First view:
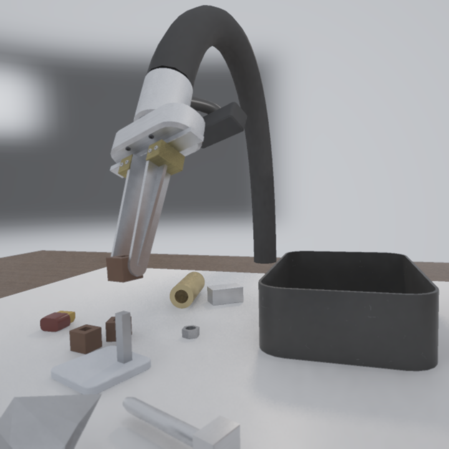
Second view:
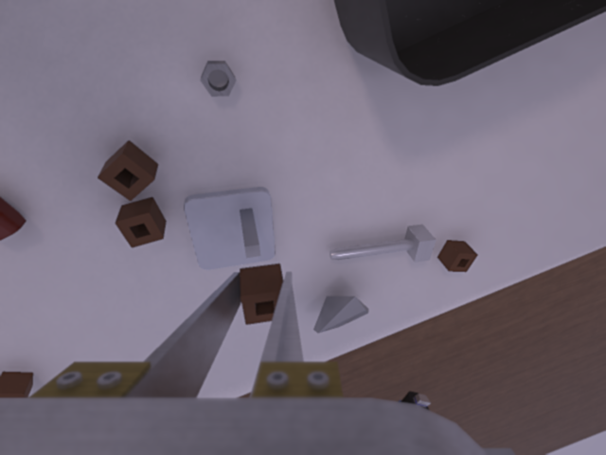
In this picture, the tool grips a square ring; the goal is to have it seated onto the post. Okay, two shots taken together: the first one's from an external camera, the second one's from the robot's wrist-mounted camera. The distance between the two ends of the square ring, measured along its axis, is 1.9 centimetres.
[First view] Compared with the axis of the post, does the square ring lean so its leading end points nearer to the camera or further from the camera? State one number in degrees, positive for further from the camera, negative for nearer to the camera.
-2
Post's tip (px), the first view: (122, 312)
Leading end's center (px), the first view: (125, 279)
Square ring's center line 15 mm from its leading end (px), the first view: (124, 261)
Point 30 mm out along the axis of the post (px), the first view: (121, 276)
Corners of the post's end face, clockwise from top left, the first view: (115, 313), (123, 310), (130, 312), (121, 315)
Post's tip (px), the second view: (252, 251)
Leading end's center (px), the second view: (261, 279)
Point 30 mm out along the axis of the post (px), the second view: (258, 287)
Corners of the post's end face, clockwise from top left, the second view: (244, 246), (259, 244), (260, 255), (246, 258)
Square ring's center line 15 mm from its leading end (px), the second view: (264, 301)
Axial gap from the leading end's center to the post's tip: 27.5 mm
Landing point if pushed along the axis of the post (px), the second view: (255, 247)
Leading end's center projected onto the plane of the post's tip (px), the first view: (127, 312)

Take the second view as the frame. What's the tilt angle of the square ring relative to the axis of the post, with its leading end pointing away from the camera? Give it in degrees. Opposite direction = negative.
0
